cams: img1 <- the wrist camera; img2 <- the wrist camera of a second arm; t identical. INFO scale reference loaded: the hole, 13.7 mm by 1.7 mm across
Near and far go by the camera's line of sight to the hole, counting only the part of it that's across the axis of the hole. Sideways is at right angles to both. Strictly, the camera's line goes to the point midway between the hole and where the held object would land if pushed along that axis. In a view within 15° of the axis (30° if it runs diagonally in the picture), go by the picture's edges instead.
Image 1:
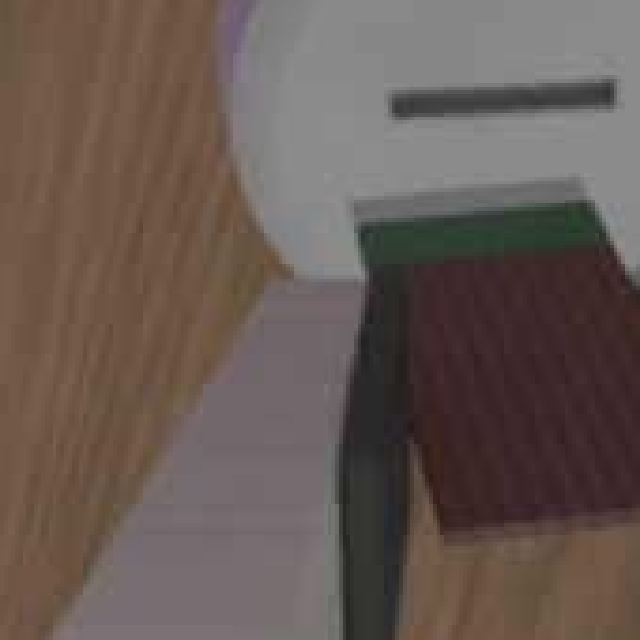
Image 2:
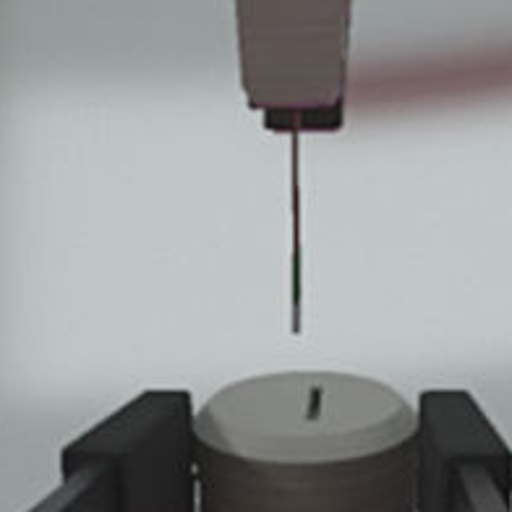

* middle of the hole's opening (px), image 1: (504, 100)
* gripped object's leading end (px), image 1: (464, 198)
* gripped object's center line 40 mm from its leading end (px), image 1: (588, 499)
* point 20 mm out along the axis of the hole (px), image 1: (564, 211)
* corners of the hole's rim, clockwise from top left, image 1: (391, 93), (616, 80), (616, 107), (391, 120)
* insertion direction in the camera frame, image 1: [-0.18, -0.39, 0.90]
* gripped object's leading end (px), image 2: (297, 322)
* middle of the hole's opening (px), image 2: (314, 401)
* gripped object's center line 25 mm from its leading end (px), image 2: (295, 140)
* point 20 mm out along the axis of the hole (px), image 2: (312, 257)
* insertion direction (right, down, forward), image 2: [0.00, 0.96, 0.28]
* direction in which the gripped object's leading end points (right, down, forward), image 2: [0.00, 0.96, 0.27]
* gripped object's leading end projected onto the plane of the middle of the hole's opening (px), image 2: (299, 391)
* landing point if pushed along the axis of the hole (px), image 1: (439, 142)

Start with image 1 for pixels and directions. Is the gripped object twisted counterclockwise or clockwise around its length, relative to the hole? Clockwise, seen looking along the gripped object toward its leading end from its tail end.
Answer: counterclockwise

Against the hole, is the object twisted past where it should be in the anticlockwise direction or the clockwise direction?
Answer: anticlockwise

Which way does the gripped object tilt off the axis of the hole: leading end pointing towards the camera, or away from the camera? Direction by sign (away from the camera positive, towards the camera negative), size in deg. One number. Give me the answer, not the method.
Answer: +0.5

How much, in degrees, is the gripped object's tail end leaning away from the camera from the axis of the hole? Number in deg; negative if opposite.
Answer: -0.5

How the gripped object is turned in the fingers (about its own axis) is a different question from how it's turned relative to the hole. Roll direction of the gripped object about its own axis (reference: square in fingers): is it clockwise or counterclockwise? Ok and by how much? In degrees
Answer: counterclockwise, 2.7°

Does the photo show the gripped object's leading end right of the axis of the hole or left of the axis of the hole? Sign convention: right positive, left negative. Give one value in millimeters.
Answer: -4.6

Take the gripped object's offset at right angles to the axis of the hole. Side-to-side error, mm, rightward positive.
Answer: -4.6 mm

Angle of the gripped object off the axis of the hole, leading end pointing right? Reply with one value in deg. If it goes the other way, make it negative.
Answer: +0.7

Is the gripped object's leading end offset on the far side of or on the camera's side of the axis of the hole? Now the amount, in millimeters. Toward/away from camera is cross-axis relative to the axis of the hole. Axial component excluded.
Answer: far side, 0.6 mm
